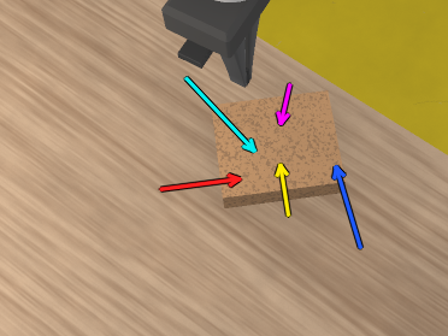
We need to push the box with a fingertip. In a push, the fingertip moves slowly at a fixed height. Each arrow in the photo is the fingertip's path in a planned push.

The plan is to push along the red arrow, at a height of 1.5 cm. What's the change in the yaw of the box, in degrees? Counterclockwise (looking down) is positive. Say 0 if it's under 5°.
10
